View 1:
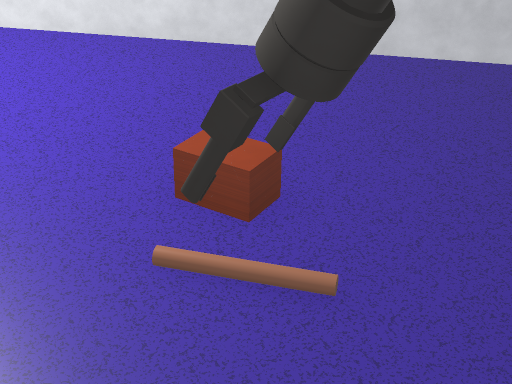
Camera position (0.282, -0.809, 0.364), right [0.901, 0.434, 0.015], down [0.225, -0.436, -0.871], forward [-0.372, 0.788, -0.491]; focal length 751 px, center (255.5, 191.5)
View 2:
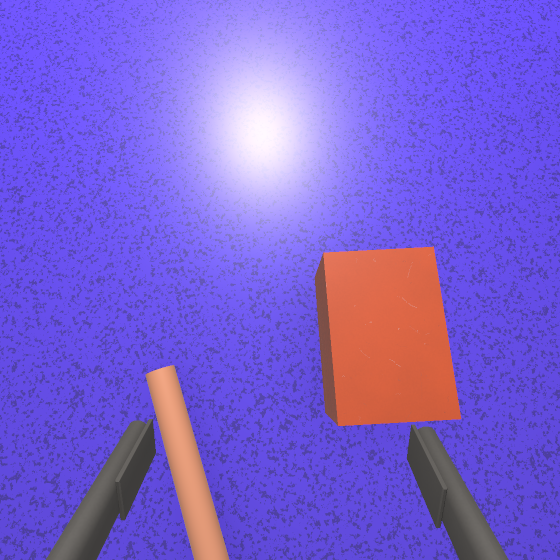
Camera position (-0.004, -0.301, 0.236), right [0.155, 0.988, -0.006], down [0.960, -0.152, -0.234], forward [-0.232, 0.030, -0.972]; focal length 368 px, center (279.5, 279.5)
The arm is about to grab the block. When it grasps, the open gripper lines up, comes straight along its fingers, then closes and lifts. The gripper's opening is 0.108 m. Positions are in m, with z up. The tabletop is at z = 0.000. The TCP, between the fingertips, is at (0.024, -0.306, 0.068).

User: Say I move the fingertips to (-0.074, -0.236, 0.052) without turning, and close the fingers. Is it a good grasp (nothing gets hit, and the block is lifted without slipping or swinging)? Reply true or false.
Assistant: false

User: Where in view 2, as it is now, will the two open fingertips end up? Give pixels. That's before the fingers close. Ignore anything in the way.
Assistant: (282, 214) and (484, 217)

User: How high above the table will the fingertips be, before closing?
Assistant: 0.052 m

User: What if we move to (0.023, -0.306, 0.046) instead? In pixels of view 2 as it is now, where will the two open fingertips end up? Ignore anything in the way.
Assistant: (170, 424) and (392, 428)

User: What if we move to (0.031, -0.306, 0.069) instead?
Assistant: (155, 451) and (412, 457)
